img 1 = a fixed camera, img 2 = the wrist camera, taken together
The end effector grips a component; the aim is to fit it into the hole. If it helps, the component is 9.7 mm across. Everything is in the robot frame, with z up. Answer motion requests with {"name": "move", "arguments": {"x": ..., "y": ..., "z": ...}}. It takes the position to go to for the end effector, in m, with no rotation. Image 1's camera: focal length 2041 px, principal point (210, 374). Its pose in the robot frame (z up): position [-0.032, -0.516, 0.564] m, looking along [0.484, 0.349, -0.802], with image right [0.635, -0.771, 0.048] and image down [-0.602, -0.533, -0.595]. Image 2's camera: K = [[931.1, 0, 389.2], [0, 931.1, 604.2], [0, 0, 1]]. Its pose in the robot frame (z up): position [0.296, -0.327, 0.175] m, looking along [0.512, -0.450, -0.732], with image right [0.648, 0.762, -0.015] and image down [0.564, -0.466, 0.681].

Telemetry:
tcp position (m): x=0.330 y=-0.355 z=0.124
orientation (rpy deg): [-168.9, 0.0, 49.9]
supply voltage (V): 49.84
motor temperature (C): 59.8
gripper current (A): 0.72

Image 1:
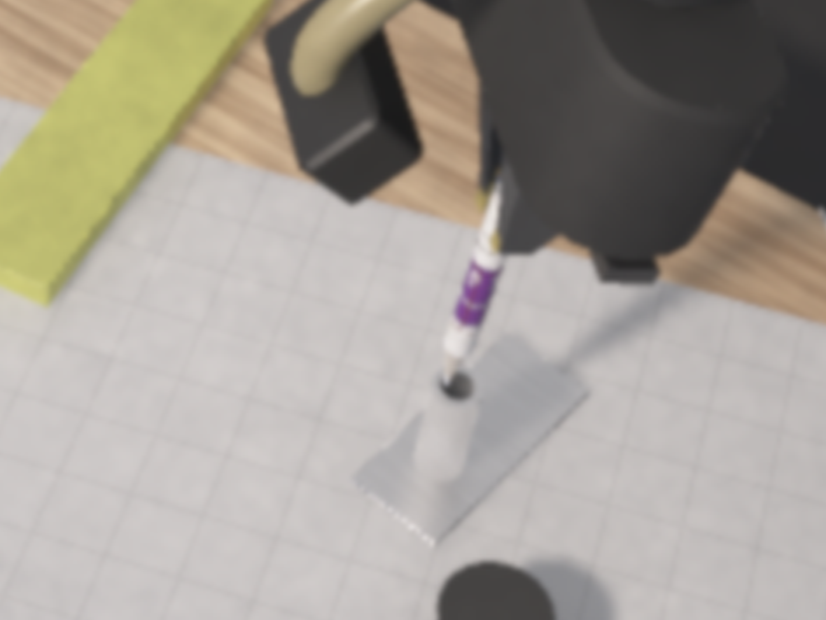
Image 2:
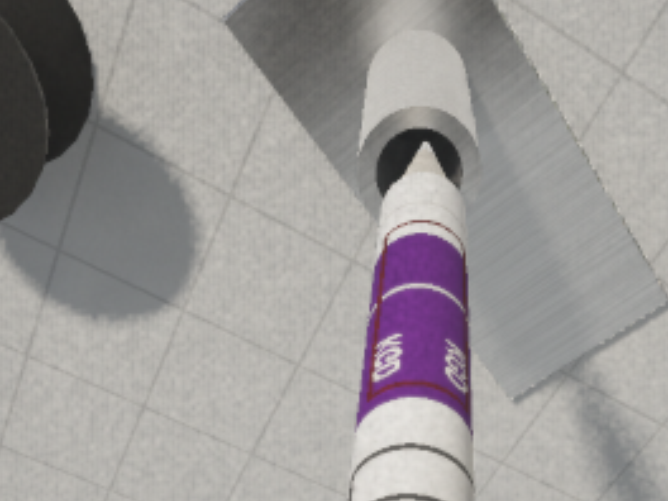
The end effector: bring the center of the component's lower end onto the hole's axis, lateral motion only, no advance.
{"name": "move", "arguments": {"x": 0.332, "y": -0.358, "z": 0.124}}
